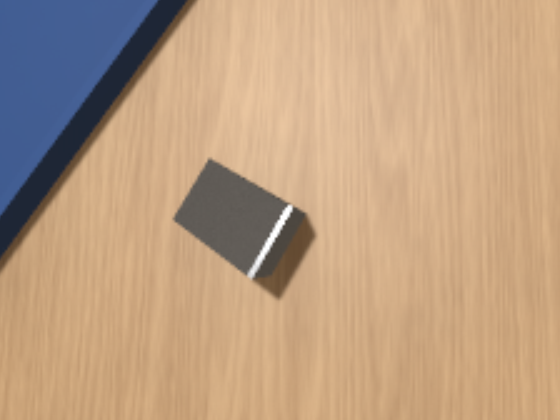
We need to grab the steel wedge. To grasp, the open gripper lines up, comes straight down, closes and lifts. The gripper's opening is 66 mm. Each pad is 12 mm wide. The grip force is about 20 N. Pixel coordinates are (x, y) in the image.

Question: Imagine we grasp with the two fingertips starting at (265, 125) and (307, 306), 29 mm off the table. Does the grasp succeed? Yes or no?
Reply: No
